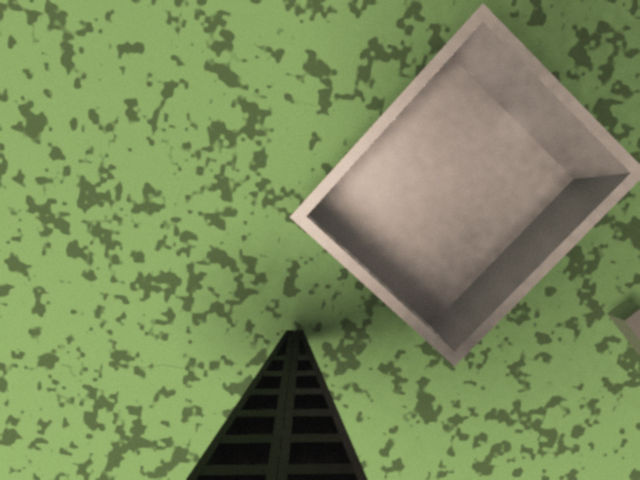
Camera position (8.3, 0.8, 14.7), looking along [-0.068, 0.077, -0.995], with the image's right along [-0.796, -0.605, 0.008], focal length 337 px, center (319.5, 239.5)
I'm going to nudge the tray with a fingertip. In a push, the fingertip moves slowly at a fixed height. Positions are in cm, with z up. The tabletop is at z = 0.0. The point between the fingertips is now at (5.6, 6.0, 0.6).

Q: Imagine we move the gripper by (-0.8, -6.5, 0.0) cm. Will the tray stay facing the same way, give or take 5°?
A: Yes

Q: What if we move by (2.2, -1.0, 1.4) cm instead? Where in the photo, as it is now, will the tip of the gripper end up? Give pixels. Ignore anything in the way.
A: (261, 301)

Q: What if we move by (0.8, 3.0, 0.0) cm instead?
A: (239, 382)

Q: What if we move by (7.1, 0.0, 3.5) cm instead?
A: (106, 252)

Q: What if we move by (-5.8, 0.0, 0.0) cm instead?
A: (400, 415)
